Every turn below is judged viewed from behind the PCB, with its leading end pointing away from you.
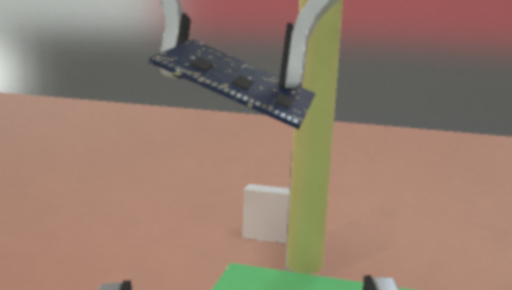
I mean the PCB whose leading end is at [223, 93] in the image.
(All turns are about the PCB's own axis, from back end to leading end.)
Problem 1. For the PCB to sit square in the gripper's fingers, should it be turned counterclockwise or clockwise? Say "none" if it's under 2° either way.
Clockwise

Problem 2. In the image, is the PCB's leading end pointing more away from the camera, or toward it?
Toward

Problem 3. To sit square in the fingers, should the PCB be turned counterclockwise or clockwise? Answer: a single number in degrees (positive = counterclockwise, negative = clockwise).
-18
